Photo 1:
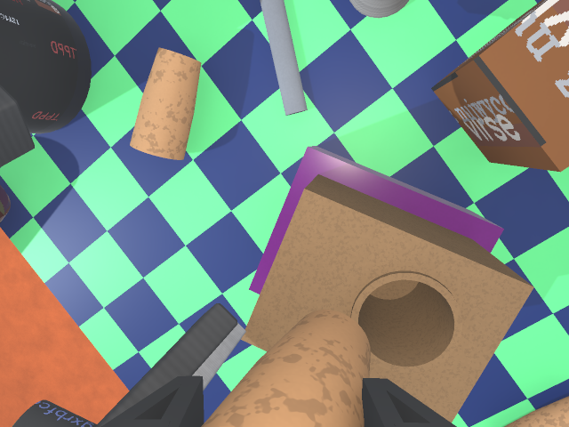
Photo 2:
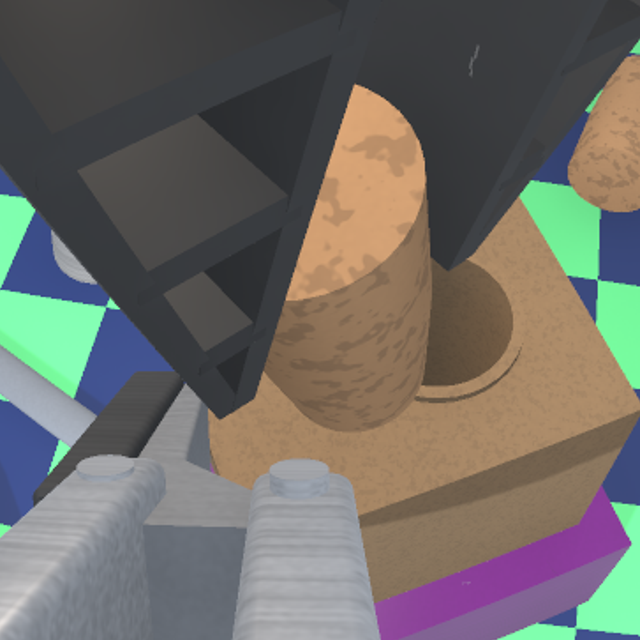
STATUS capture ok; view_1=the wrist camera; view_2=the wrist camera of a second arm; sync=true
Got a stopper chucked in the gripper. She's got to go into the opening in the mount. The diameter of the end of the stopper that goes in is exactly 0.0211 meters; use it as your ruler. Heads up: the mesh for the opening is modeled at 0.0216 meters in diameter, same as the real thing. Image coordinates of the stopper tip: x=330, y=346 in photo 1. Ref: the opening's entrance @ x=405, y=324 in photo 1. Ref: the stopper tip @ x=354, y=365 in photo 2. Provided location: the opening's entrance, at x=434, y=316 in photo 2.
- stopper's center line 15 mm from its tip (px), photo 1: x=311, y=387
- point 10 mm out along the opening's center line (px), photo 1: x=412, y=346
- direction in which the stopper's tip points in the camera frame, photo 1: [0.34, -0.17, 0.92]
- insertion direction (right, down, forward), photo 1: [0.16, -0.18, 0.97]
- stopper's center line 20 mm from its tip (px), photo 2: x=328, y=289
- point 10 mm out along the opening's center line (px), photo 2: x=440, y=273
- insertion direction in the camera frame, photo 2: [-0.02, 0.57, 0.82]
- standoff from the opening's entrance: 9 mm
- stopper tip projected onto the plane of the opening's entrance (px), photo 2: x=353, y=401
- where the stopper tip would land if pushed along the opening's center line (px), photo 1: x=332, y=326
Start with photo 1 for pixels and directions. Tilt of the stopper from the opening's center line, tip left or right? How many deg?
11° right
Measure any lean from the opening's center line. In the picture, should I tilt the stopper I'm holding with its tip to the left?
Yes
